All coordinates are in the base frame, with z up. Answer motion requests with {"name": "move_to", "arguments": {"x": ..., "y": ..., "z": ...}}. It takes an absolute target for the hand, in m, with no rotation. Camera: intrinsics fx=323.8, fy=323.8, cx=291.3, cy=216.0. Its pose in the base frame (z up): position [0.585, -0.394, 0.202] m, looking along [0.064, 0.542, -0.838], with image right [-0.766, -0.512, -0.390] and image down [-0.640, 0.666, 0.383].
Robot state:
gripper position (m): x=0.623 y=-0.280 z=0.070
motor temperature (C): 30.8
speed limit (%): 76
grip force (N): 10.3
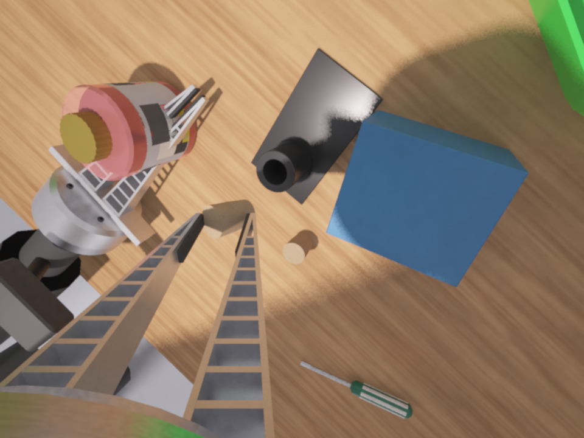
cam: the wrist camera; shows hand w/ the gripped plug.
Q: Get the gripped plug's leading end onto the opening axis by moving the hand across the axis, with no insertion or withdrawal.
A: {"name": "move_to", "arguments": {"x": 0.631, "y": -0.290, "z": 0.070}}
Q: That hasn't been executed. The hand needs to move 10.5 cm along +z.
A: {"name": "move_to", "arguments": {"x": 0.623, "y": -0.280, "z": 0.175}}
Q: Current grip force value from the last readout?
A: 10.3 N
